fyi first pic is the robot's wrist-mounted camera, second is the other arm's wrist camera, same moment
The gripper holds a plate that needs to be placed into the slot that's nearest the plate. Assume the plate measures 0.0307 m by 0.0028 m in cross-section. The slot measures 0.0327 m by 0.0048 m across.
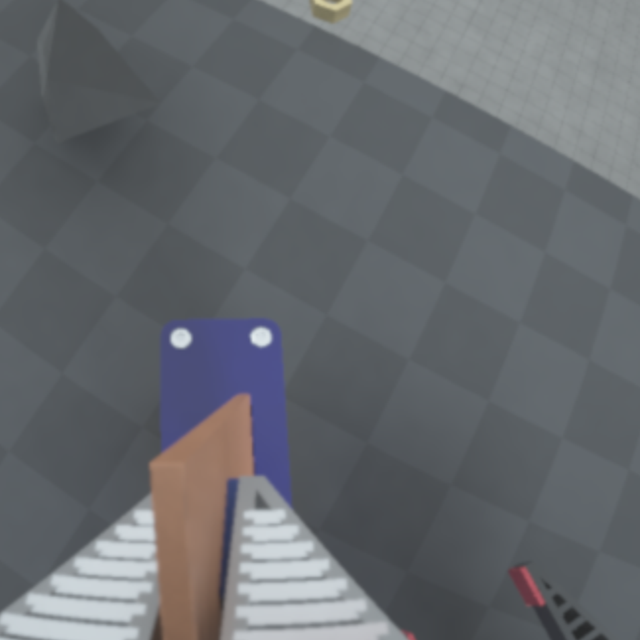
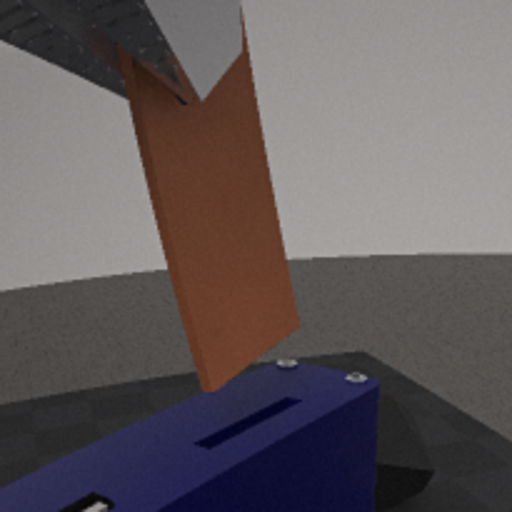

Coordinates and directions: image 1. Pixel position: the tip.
(246, 458)
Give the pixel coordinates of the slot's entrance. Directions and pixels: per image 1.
(245, 467)
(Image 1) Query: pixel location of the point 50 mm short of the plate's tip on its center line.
(227, 509)
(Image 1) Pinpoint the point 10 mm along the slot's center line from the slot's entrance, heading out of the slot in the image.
(246, 465)
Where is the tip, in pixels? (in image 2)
(254, 357)
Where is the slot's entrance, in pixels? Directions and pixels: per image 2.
(251, 420)
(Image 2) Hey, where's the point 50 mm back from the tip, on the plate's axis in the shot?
(201, 121)
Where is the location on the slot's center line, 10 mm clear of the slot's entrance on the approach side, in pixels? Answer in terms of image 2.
(250, 376)
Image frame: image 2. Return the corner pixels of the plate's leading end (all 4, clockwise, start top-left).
(202, 392), (290, 326), (300, 327), (213, 393)
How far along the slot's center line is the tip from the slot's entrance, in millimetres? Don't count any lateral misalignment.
13.7 mm
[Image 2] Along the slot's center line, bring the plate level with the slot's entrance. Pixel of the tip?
(255, 418)
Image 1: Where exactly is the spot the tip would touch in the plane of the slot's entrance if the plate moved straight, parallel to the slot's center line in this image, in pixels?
(244, 461)
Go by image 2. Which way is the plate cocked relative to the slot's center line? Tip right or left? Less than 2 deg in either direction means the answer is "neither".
right
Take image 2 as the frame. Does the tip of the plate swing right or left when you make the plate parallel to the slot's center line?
left
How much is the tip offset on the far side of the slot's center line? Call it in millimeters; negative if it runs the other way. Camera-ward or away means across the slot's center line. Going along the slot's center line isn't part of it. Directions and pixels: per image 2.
1.2
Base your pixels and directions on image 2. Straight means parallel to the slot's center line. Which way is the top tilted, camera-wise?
Toward the camera.
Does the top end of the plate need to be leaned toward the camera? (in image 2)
No
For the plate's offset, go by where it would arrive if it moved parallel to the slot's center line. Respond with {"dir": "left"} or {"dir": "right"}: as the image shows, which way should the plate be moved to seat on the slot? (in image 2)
{"dir": "left"}
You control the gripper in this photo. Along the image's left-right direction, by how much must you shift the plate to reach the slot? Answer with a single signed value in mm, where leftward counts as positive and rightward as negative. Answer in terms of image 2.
+0.9 mm
